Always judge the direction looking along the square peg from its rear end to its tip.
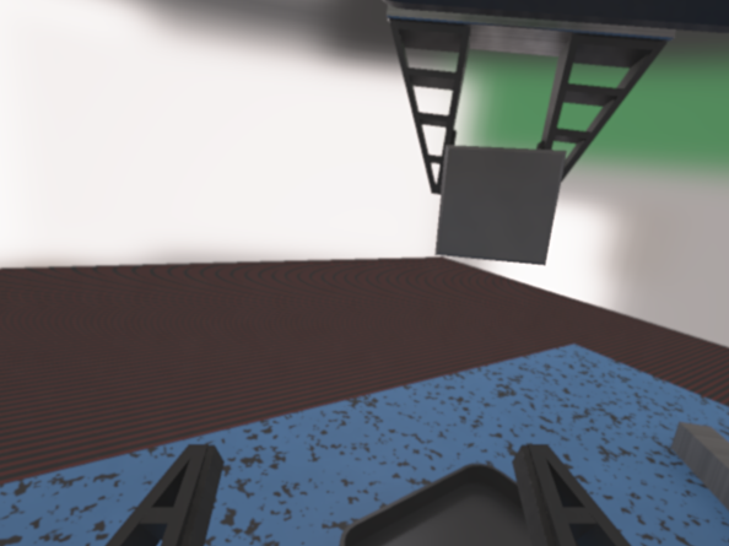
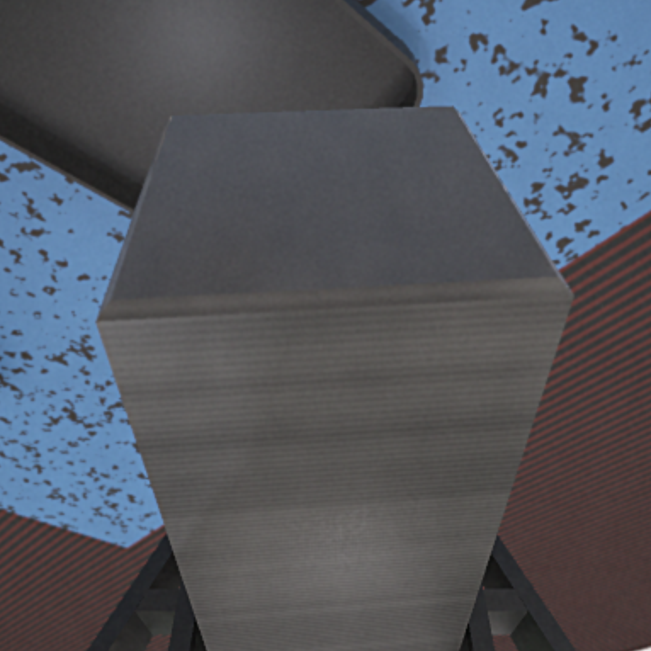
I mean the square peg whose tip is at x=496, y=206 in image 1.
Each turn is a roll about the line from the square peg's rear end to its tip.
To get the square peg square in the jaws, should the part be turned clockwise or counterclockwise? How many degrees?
counterclockwise, 4 deg
